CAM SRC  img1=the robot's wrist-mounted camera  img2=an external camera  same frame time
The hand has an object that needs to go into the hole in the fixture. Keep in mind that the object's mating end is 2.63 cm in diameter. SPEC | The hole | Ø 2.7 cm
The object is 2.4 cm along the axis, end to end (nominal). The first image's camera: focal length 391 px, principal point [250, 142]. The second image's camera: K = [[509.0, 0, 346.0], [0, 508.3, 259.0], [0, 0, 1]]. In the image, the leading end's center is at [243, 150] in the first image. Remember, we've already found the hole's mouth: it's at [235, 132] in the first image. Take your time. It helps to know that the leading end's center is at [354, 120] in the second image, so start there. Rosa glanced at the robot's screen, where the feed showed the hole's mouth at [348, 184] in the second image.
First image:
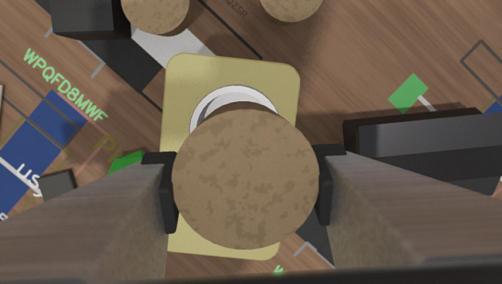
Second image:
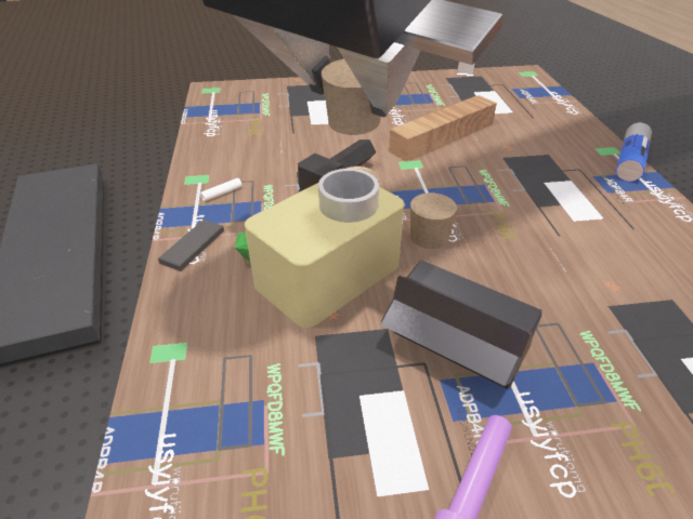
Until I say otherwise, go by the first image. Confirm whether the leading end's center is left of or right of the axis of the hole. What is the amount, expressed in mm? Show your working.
Leading end at [243, 150], hole at [235, 132]
Gap along the axis ≈ 36.6 mm
Pushed straight in, it lands at [244, 131]
Its miss has a component of 9.0 px right
Scale that way ≈ 2.94 px/mm
Offset = 9.0 / 2.94 = 3.1 mm
Answer: right, 3.1 mm

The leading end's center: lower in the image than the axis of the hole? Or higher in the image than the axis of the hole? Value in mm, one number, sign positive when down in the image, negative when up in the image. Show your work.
Leading end at [243, 150], hole at [235, 132]
Gap along the axis ≈ 36.6 mm
Pushed straight in, it lands at [244, 131]
Its miss has a component of 0.4 px up in the image
Scale that way ≈ 2.92 px/mm
Offset = 0.4 / 2.92 = 0.1 mm
Answer: -0.1

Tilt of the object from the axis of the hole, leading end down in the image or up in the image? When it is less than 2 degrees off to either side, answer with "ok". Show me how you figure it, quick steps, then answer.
Leading end at [243, 150]
20 mm back along its center line: [245, 176]
If it were straight, that would be at [242, 168]
The difference has a component of 8.0 px down in the image
At about 4.95 px/mm, that's 8.0 / 4.95 = 1.6 mm
Its back end leans asin(1.6 / 20) = 5° that way, so its leading end points up in the image
Answer: up
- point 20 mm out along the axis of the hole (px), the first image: [233, 140]
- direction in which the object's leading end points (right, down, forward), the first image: [-0.04, -0.23, 0.97]
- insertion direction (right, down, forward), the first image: [-0.01, -0.15, 0.99]
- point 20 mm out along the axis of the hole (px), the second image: [348, 150]
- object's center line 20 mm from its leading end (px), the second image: [353, 80]
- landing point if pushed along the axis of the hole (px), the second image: [353, 186]

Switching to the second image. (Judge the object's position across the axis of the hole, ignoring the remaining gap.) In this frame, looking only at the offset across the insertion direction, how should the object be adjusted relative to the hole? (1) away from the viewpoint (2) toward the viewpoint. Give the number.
1

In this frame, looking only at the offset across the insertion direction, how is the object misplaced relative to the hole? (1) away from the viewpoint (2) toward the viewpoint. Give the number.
2
